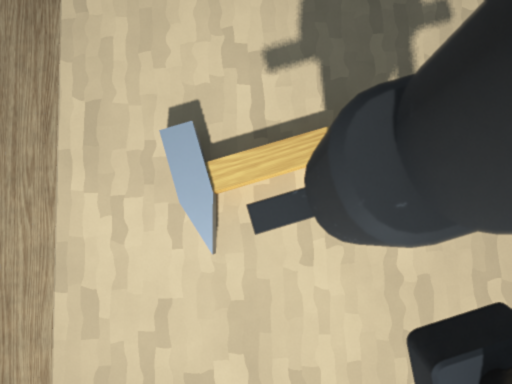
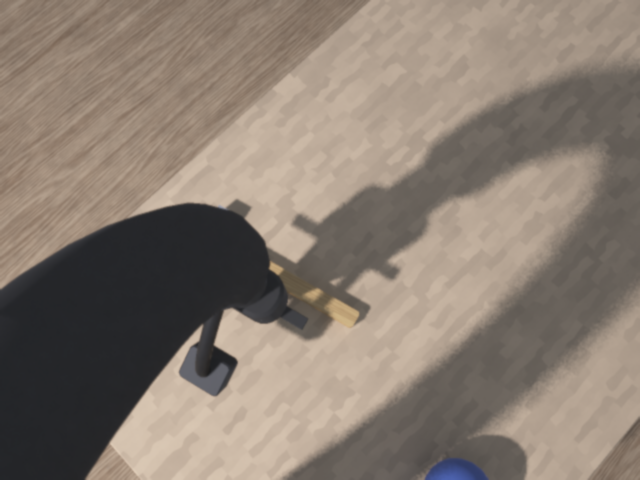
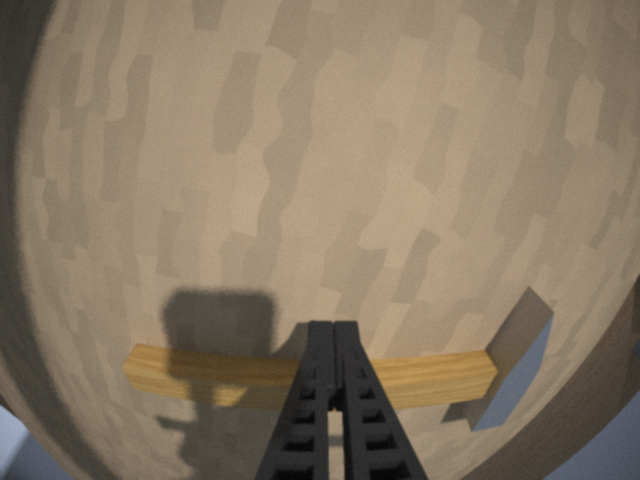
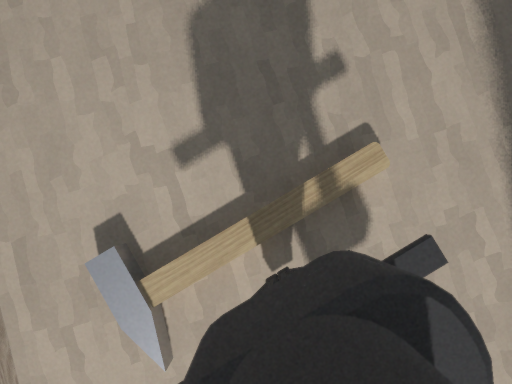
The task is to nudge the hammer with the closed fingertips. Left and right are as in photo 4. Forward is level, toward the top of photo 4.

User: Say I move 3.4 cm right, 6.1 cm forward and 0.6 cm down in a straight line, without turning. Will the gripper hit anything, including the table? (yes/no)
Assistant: yes
